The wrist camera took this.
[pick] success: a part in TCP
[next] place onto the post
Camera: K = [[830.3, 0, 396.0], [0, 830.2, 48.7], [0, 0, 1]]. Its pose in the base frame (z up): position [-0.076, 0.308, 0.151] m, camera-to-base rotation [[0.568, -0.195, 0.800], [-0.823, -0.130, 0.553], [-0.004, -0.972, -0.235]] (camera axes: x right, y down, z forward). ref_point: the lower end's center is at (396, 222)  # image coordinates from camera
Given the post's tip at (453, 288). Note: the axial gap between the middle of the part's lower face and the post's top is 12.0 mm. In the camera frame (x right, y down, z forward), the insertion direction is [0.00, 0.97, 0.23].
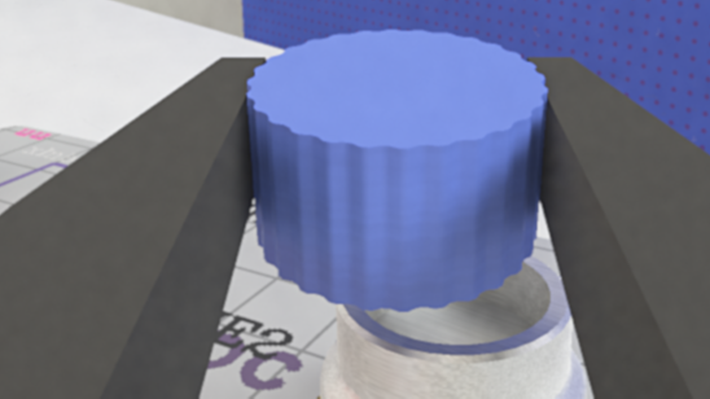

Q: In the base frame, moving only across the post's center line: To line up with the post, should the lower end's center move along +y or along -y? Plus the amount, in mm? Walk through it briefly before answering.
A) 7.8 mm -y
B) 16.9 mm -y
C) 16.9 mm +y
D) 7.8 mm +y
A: Move right ≈ 9.4 mm, along [0.54, -0.84, 0.00]
Move farther from the camera ≈ 0.2 mm, along [0.84, 0.54, 0.00]
y: 9.4 × -0.84 + 0.2 × 0.54 = -7.8 mm
=> A
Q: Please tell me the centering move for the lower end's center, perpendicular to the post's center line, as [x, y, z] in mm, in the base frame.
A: [5.2, -7.8, 0.0]
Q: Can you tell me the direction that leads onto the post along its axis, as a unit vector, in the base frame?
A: [0.00, 0.00, -1.00]
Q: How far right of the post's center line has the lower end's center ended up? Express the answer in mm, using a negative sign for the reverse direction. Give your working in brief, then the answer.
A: Lower end at (396, 222), post at (453, 288)
Gap along the axis ≈ 12.0 mm
Pushed straight on, it lands at (397, 288)
Its miss has a component of 56.4 px left
Scale that way ≈ 6.0 px/mm
Offset = 56.4 / 6.0 = 9.4 mm
=> -9.4
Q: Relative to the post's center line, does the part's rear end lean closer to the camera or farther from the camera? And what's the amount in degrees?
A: closer, 7°
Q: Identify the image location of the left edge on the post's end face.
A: (341, 287)
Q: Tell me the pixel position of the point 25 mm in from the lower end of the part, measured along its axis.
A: (396, 81)
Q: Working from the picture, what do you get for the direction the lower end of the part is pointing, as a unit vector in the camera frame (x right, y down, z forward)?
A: [0.00, 0.93, 0.36]
